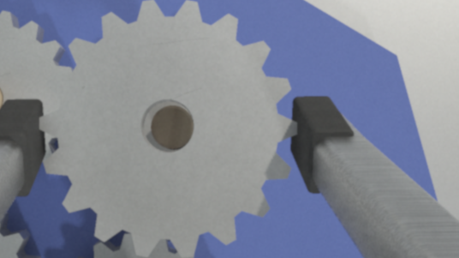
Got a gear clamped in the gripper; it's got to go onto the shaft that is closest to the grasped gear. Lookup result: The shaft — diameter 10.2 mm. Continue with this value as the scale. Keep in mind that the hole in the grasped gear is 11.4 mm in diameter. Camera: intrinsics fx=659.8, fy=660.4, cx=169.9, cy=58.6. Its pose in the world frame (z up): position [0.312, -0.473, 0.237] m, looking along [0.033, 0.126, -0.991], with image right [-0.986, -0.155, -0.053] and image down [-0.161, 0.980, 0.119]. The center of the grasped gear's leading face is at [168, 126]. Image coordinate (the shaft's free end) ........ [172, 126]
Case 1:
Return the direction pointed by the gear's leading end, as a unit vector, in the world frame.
[-0.01, 0.24, -0.97]
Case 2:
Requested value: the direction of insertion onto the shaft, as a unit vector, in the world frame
[0.00, 0.25, -0.97]
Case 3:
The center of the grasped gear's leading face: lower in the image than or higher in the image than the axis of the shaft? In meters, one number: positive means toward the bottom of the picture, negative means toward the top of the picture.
0.0000
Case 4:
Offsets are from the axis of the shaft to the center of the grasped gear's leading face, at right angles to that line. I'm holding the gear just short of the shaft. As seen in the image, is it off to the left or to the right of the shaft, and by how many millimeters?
To the left, 0.8 mm
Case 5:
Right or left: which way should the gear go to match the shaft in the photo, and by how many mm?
Right, 0.8 mm
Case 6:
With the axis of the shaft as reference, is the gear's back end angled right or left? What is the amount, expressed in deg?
left, 1°
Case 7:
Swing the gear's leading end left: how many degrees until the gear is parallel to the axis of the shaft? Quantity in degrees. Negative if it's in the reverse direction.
1
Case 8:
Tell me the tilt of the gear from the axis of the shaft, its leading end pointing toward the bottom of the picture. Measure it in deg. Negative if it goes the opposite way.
-1
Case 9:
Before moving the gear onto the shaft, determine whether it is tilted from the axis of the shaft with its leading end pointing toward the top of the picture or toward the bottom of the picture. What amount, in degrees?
up, 1°
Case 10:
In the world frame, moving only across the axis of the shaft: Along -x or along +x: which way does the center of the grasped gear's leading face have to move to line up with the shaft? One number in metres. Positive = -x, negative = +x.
0.0008
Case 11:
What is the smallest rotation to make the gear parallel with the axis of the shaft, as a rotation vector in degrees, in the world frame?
[1, -1, 0]
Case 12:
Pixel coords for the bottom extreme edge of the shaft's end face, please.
[172, 146]
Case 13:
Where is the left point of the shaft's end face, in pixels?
[153, 126]
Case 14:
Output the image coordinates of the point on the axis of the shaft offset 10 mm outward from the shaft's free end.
[172, 125]
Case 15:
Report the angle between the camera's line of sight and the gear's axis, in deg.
2°
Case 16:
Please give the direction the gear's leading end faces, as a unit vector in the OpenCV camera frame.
[0.03, 0.12, 0.99]
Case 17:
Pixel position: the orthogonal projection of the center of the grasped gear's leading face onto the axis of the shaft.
[172, 126]
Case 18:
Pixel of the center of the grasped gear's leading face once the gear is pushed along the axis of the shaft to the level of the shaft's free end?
[168, 126]
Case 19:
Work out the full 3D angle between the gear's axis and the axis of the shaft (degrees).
1°
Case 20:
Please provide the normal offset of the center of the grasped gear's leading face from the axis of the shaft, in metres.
0.0008 m
